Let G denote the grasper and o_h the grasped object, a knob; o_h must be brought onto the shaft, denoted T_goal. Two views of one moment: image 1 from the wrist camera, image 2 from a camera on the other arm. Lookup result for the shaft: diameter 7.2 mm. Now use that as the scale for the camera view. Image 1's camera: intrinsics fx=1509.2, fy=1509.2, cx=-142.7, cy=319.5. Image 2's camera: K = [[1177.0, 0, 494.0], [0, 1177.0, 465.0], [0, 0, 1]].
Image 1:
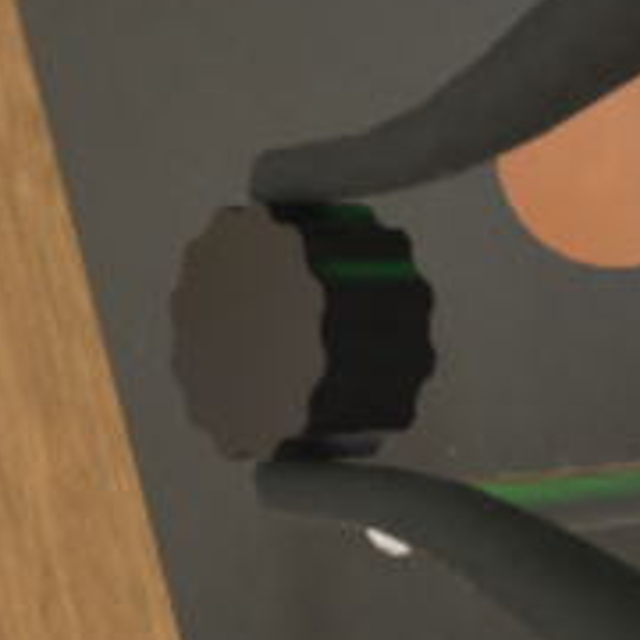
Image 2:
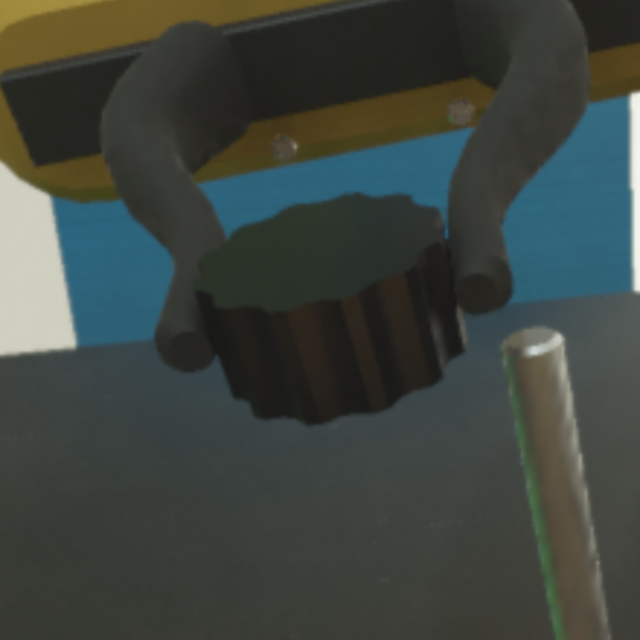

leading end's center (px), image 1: (345, 330)
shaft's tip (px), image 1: (386, 521)
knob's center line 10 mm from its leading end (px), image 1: (269, 332)
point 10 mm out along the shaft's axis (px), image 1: (318, 528)
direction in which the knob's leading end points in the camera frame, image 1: [0.93, -0.01, 0.37]
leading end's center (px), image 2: (349, 355)
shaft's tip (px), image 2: (530, 337)
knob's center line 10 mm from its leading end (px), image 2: (326, 276)
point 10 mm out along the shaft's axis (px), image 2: (516, 255)
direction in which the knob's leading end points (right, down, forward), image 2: [0.18, 0.80, 0.58]
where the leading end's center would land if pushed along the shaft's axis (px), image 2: (355, 378)
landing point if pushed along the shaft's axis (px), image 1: (364, 330)
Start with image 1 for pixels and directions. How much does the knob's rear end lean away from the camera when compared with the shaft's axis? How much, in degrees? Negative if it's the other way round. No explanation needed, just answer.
7
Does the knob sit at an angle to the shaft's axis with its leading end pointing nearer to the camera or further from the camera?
nearer
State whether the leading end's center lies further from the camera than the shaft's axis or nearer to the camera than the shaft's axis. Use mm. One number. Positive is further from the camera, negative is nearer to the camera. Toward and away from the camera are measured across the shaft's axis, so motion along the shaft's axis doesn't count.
0.2
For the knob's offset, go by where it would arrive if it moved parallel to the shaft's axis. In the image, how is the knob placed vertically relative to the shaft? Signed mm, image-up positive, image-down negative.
+20.7 mm
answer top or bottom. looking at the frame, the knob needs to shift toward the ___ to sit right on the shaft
bottom
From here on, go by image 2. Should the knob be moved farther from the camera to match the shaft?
Yes
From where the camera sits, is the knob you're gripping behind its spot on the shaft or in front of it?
In front
